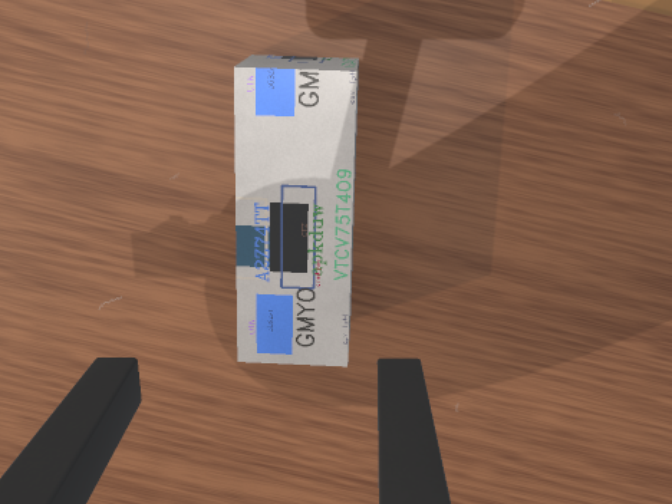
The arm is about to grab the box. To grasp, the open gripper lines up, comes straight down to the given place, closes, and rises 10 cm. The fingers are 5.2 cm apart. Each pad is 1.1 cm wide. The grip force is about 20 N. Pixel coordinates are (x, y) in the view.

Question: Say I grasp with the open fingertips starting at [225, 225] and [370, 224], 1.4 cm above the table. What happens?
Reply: It's held firmly, and lifts cleanly.
